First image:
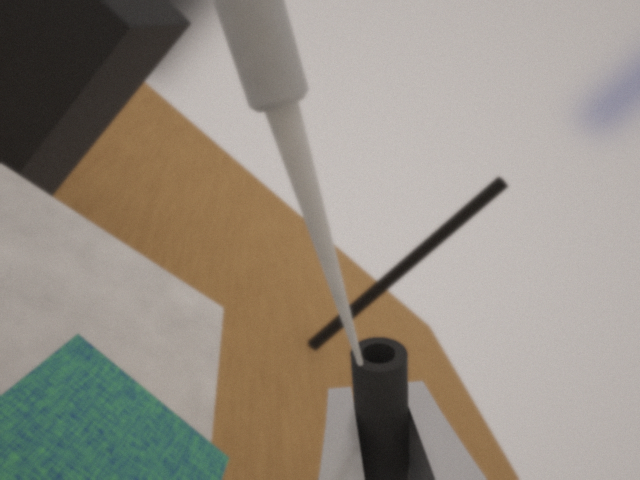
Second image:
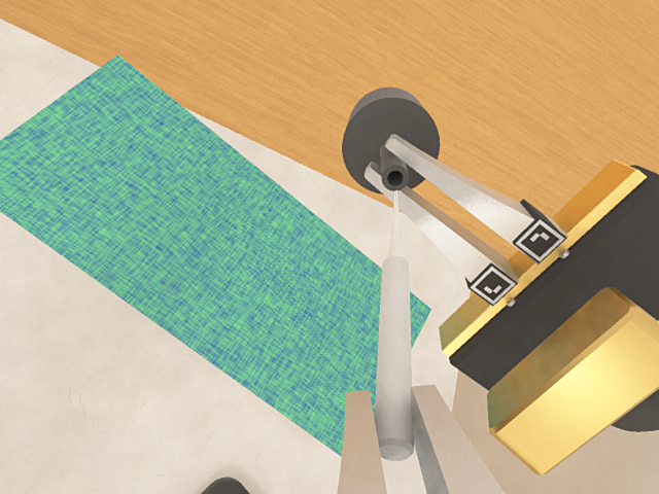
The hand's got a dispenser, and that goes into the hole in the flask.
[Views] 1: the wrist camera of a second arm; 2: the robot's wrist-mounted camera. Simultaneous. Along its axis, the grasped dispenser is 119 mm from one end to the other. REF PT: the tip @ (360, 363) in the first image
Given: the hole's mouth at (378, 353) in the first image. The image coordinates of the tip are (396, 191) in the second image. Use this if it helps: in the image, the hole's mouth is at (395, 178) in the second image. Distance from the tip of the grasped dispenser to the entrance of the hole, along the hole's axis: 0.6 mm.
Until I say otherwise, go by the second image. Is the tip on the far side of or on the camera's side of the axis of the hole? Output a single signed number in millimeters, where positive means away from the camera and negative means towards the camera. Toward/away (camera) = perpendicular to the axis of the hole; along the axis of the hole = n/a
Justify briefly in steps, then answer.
The second image: tip at (396, 191), hole at (395, 178)
The first image: tip at (360, 363), hole at (378, 353)
Let g be the gap along the axis, d the offset away from the second image's camera, and s the offset to the right in the second image
s ≈ -0.4 mm
In the second image it looks 5.7 mm out along the axis: 0.29 g + 0.96 d = 5.7
In the first image it looks -2.1 mm out along the axis: 0.81 g - 0.48 d - 0.34 s = -2.1
Solving: g = 0.6 mm, d = 5.7 mm
Final answer: +5.7
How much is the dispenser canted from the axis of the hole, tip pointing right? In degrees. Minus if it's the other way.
+5
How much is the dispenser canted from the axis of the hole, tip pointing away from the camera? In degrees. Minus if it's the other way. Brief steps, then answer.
If it were straight, the dispenser would be seen about 18° from end-on
It's seen about 30° from end-on
Its rear end leans 30 - 18 = 12° away from the camera, so its tip points towards the camera
Final answer: -12
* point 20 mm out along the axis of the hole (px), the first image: (375, 266)
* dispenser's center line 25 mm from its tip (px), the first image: (327, 257)
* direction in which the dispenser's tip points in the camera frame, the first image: [0.27, 0.87, 0.41]
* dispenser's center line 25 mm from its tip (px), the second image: (395, 222)
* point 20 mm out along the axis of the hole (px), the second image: (397, 192)
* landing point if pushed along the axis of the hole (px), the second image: (396, 190)
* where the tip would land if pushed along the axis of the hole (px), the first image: (360, 366)
